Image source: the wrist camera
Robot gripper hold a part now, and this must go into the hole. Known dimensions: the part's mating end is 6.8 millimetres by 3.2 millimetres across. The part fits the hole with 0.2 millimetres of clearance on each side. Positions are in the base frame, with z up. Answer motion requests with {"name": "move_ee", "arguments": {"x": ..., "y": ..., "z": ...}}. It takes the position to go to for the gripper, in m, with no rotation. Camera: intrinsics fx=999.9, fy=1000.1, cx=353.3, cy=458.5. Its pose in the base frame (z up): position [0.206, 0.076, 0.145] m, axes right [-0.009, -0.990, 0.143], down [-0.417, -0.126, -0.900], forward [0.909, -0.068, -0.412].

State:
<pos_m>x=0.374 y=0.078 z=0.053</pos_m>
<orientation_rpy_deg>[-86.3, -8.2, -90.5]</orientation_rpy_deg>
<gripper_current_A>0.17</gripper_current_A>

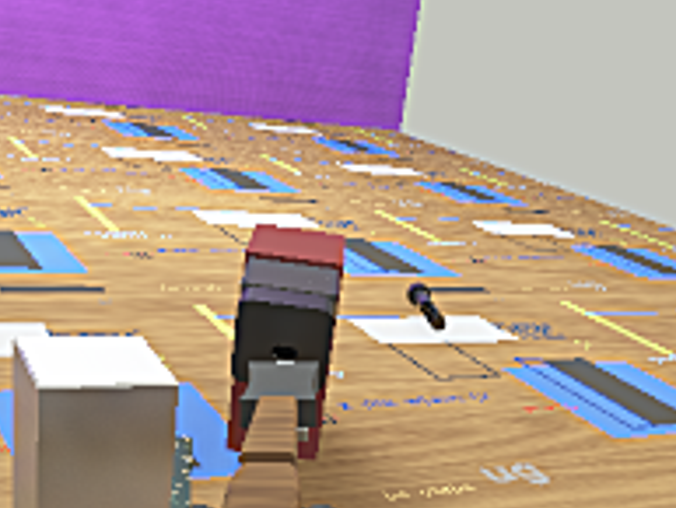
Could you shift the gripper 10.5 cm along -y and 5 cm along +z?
{"name": "move_ee", "arguments": {"x": 0.374, "y": -0.027, "z": 0.103}}
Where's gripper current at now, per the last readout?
0.17 A
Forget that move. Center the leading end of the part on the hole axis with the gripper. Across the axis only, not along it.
{"name": "move_ee", "arguments": {"x": 0.374, "y": 0.079, "z": 0.052}}
